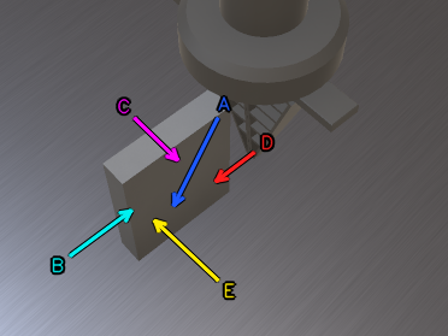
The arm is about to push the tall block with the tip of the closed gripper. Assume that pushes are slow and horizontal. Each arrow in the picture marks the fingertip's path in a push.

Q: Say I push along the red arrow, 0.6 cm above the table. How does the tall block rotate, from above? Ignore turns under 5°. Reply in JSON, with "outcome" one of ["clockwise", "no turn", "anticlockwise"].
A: {"outcome": "no turn"}
